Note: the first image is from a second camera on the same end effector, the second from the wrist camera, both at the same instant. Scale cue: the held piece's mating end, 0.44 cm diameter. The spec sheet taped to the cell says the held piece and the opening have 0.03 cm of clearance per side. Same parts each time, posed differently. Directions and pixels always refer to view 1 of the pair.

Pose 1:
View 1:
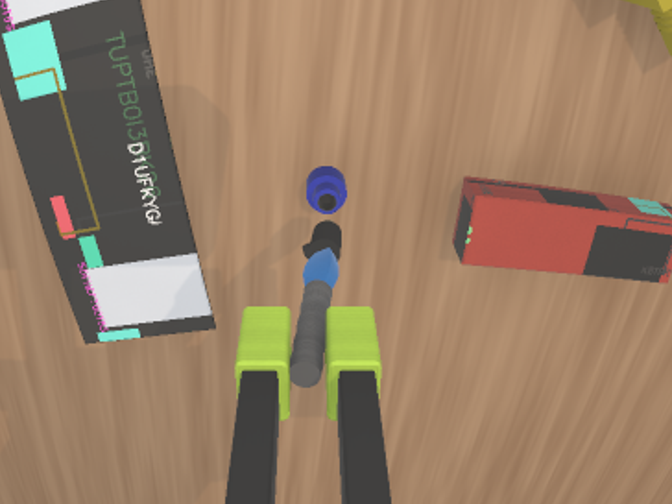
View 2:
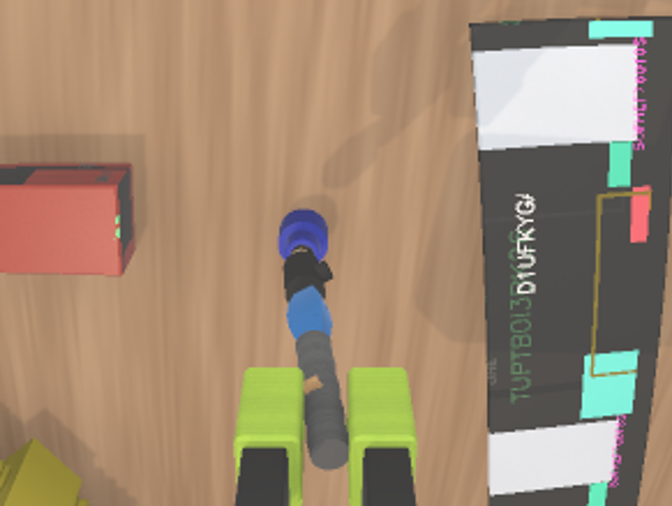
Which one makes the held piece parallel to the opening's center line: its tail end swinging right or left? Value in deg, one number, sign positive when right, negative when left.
+5
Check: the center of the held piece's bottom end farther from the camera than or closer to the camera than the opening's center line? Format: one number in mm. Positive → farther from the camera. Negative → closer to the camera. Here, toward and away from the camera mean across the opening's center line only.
+3.5
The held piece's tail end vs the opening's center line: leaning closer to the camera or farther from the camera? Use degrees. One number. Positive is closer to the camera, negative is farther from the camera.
+1
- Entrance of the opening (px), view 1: (327, 202)

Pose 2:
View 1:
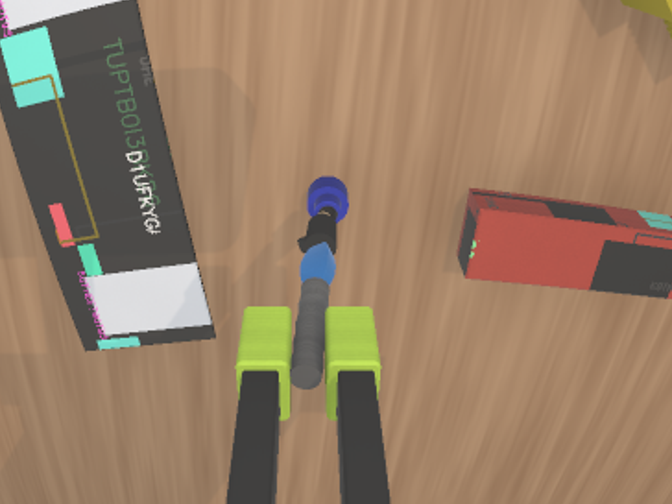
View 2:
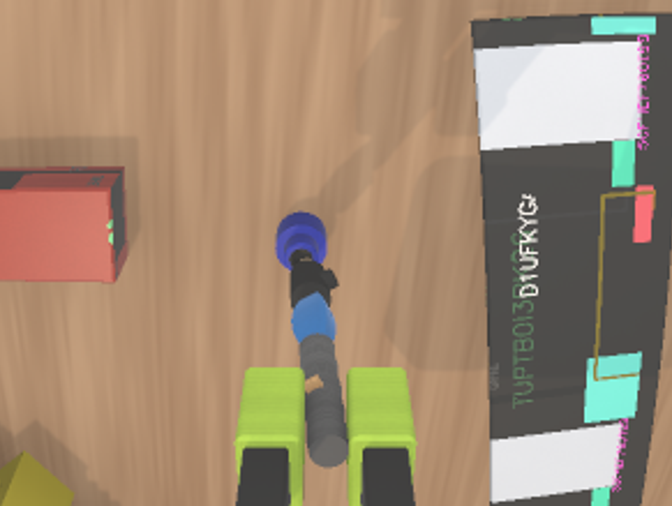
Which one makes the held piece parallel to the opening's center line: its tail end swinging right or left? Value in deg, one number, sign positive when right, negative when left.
+3
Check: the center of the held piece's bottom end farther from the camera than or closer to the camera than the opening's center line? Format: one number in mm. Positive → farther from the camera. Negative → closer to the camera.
-0.3
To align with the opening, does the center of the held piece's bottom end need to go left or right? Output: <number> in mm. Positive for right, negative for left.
+1.2
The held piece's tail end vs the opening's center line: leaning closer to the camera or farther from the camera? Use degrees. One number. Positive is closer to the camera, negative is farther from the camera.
-1
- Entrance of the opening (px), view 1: (327, 214)

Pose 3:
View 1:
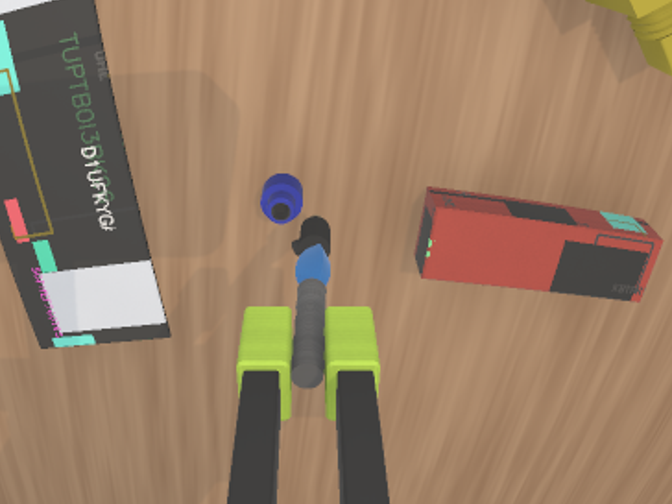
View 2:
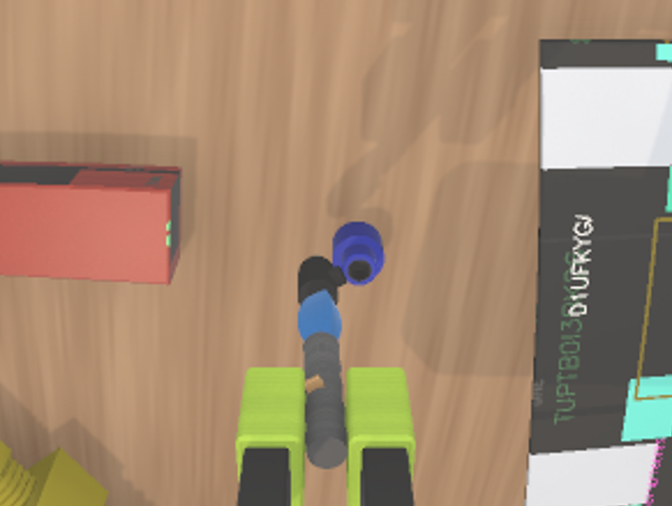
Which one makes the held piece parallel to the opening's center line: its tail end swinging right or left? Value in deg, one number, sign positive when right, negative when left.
+2
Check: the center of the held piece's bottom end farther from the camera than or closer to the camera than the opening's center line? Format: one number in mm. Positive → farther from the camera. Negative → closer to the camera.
+2.0
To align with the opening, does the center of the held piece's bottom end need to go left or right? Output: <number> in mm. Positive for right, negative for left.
-9.6
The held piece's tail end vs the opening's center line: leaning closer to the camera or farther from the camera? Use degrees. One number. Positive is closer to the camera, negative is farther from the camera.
0
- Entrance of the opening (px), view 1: (280, 211)

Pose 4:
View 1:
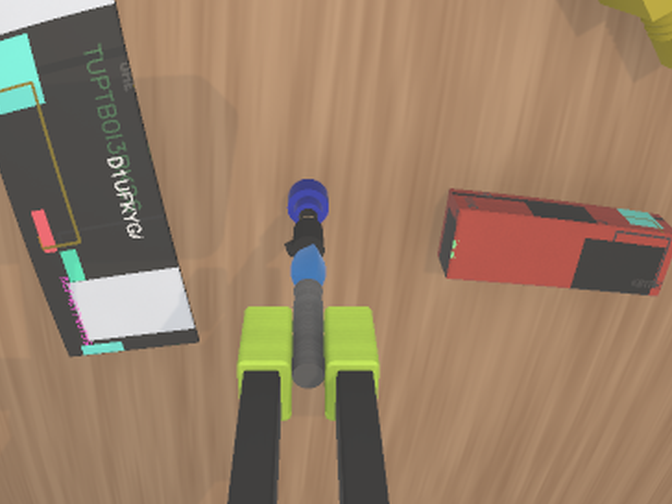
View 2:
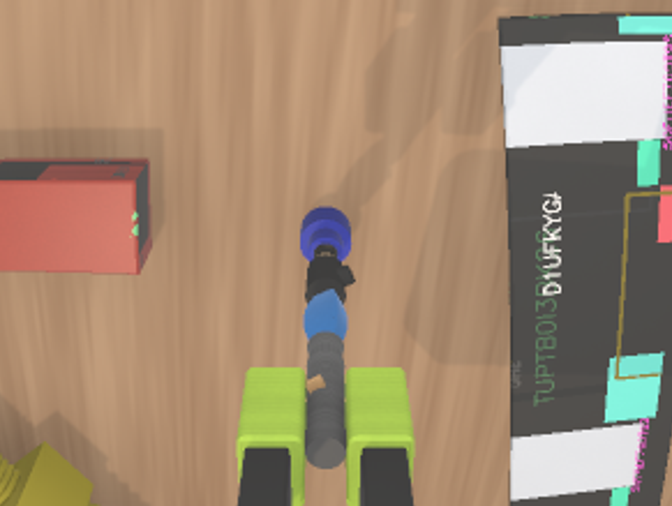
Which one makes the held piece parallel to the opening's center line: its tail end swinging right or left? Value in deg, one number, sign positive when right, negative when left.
0
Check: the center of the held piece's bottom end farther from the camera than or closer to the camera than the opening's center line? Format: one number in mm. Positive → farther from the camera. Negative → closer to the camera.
0.0
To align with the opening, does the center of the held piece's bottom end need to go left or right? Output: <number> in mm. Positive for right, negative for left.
0.0
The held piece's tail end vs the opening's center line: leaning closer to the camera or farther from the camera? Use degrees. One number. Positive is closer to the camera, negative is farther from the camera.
0
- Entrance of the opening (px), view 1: (308, 217)
